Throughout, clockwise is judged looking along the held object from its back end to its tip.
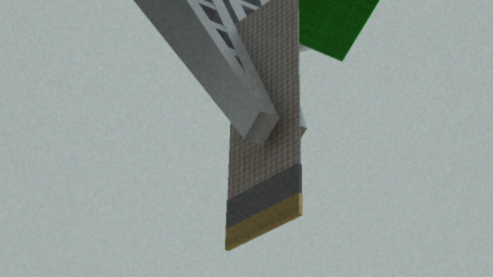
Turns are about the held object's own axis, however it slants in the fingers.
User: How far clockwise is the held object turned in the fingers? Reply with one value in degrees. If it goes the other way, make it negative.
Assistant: -13

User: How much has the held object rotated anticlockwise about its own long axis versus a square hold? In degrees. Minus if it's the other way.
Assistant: +13

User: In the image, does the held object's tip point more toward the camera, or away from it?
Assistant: Toward
